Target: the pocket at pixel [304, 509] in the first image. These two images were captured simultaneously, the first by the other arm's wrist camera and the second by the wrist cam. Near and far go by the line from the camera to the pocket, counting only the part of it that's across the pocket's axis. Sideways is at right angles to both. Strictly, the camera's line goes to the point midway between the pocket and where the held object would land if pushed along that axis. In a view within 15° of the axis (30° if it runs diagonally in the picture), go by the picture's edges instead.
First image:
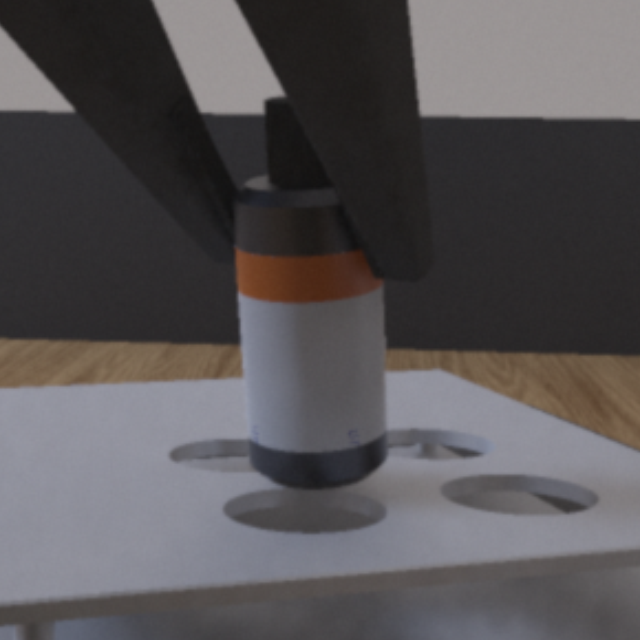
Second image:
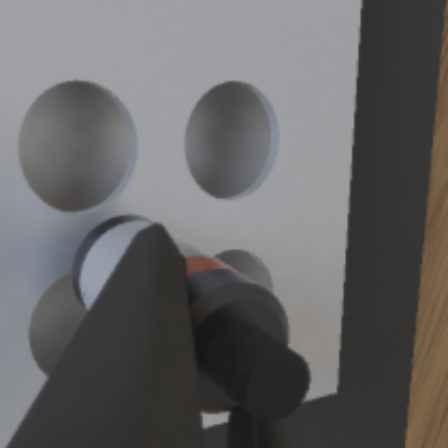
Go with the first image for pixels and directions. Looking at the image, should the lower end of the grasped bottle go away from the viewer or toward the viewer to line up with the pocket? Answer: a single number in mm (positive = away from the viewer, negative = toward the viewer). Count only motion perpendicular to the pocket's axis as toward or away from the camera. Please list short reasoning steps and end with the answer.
The first image: leading end at [319, 468], pocket at [304, 509]
The second image: leading end at [121, 266], pocket at [86, 328]
Let g be the gap along the axis, d the offset away from the first image's camera, and s the offset to the right in the first image
s ≈ 2.0 mm
In the first image it looks 6.4 mm out along the axis: 0.96 g + 0.27 d = 6.4
In the second image it looks -13.8 mm across the axis (down is positive): -0.96 d - 0.28 s = -13.8
Solving: g = 2.8 mm, d = 13.8 mm
So: -13.8
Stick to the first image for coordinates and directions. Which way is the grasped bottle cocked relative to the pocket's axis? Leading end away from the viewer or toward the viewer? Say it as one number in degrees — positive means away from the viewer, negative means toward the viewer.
7
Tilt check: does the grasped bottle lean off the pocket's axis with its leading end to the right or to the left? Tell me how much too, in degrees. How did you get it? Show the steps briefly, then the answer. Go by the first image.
Leading end at [319, 468]
50 mm back along its center line: [303, 149]
If it were straight, that would be at [325, 145]
The difference has a component of 22.2 px to the left
At about 6.74 px/mm, that's 22.2 / 6.74 = 3.3 mm
Its tail end leans asin(3.3 / 50) = 4° that way, so its leading end points to the right
So: 4° right
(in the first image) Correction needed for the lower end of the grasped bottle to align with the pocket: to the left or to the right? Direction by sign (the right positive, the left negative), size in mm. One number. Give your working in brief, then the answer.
Leading end at [319, 468], pocket at [304, 509]
Gap along the axis ≈ 2.8 mm
Pushed straight in, it lands at [318, 485]
Its miss has a component of 13.4 px to the right
Scale that way ≈ 6.57 px/mm
Offset = 13.4 / 6.57 = 2.0 mm
So: -2.0
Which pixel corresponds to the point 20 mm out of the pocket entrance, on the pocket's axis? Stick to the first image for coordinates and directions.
[307, 375]
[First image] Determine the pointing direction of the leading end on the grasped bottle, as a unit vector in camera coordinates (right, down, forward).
[0.06, 0.95, 0.29]
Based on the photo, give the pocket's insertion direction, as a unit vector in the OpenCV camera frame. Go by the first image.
[-0.01, 0.98, 0.18]
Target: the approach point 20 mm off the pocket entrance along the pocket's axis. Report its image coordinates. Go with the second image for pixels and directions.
[136, 356]
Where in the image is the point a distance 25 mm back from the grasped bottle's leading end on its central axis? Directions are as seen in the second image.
[177, 309]
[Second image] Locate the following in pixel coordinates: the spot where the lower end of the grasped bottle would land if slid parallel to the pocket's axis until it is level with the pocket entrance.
[114, 263]
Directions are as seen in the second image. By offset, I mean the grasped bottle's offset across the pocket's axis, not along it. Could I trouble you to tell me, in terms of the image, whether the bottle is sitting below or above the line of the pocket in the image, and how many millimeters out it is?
Above, 13.9 mm
